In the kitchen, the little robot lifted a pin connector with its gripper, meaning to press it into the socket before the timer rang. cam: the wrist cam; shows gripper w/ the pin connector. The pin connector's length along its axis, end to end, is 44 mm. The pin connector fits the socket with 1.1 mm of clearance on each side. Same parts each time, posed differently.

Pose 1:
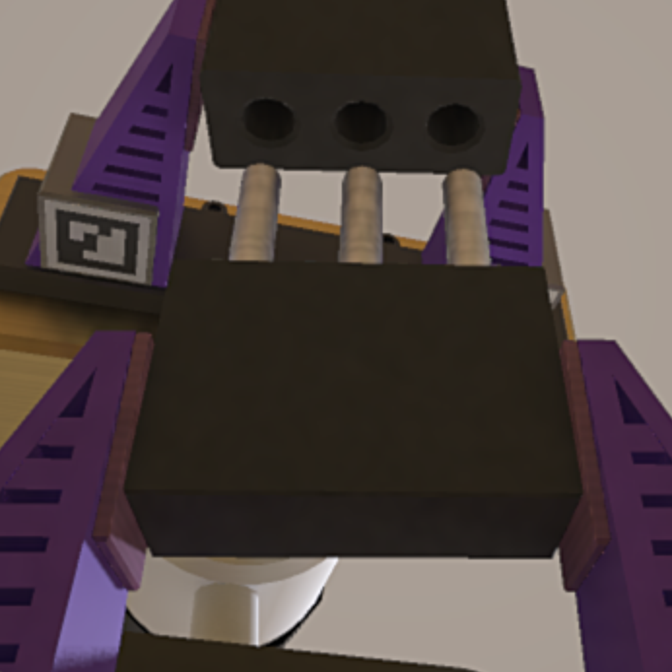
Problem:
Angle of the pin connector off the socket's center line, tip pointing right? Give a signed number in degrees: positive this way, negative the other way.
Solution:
0.0
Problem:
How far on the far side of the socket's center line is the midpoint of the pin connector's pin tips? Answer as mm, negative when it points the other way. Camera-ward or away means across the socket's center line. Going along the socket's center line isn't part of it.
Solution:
-0.8
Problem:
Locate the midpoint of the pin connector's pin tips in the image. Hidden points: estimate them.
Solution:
(362, 181)
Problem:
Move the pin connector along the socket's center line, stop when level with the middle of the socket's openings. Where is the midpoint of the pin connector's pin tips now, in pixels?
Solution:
(363, 121)
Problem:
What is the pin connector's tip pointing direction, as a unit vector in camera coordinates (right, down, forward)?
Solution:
[-0.02, -0.76, 0.65]

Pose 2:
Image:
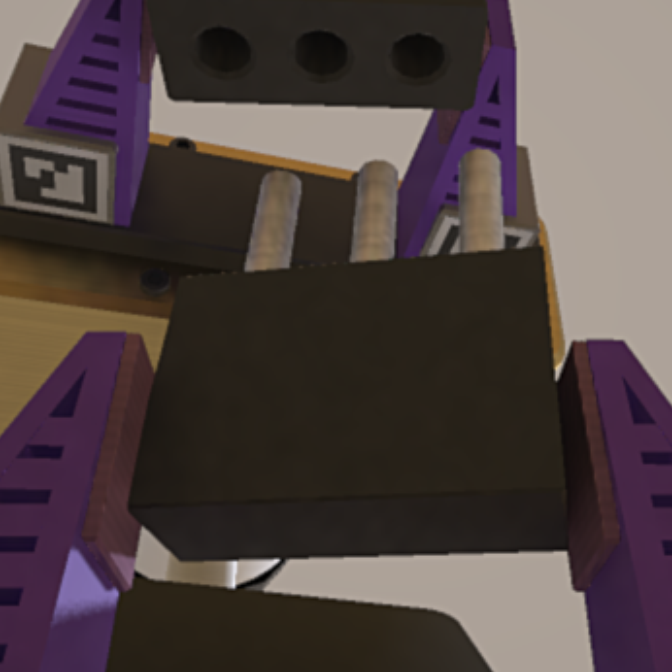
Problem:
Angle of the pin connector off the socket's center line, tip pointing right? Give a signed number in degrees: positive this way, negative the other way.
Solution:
+3.1
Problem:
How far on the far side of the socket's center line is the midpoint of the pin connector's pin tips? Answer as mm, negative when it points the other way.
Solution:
+5.6
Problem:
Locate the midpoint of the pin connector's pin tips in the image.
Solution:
(378, 174)
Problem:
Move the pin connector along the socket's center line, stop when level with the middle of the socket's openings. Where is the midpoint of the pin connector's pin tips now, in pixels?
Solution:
(379, 94)
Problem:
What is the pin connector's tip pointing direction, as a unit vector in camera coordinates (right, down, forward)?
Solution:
[0.04, -0.78, 0.62]
